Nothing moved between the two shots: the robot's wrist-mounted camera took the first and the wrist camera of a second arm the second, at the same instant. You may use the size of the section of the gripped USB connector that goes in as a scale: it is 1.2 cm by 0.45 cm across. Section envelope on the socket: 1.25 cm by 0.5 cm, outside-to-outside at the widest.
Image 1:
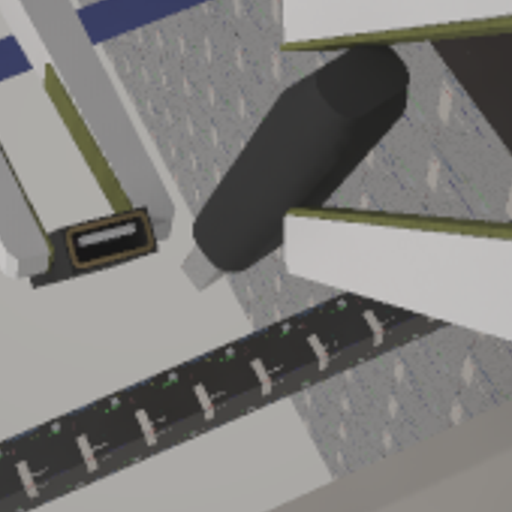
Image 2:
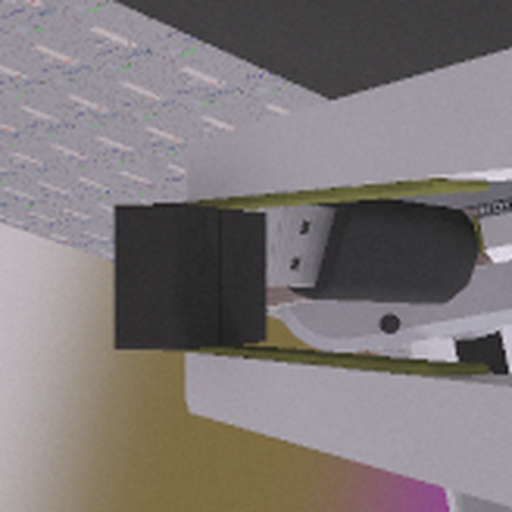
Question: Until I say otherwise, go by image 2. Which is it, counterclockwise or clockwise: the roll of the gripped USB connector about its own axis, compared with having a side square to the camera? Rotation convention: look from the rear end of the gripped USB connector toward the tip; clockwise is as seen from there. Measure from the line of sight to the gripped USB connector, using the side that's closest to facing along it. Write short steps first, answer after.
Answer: Across its tip, its midline runs from x=252, y=280 to x=274, y=197
Square to the camera, that would run from x=258, y=282 to x=267, y=195
So it's rolled about 11° counterclockwise
Answer: counterclockwise

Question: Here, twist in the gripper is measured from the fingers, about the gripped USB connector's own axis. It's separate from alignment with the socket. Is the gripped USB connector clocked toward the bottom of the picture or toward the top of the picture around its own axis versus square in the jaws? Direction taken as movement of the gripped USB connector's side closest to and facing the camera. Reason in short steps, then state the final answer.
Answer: Across its tip, its midline runs from x=252, y=280 to x=274, y=197
Square in the fingers, that would run from x=270, y=281 to x=255, y=197
So it's rolled about 31° toward the bottom of the picture
Answer: down

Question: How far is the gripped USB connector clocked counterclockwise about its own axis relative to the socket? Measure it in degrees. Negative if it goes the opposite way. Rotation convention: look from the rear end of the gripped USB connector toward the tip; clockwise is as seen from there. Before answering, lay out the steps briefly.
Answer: Across its tip, its midline runs from x=252, y=280 to x=274, y=197
Matched to the socket, that would run from x=262, y=282 to x=263, y=195
So it's rolled about 17° counterclockwise
Answer: 17

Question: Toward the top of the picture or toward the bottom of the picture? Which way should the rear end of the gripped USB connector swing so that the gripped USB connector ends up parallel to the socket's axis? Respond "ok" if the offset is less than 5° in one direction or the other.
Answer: ok

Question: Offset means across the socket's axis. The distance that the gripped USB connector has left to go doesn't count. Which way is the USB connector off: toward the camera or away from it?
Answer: Away from the camera, 7.9 mm.

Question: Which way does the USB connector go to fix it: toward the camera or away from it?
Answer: Toward the camera, 7.9 mm.

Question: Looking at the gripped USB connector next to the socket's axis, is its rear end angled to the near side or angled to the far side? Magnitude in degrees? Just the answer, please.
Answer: near side, 15°

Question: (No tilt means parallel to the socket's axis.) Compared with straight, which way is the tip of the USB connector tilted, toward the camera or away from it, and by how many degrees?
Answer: Away from the camera, 15°
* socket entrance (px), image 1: x=110, y=239
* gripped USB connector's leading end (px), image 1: x=221, y=258
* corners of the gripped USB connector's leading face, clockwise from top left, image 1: x=179, y=266, x=243, y=224, x=262, y=249, x=198, y=293
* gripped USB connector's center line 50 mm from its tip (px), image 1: x=353, y=90
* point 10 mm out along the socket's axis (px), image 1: x=131, y=230
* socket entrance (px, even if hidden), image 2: x=236, y=277
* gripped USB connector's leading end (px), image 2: x=263, y=239
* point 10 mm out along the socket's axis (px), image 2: x=268, y=277
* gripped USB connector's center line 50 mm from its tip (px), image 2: x=449, y=256
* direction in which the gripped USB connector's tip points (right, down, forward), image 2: [-0.72, -0.04, -0.69]
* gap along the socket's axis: 27.4 mm
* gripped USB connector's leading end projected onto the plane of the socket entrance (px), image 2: x=177, y=233
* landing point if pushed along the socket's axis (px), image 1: x=153, y=278
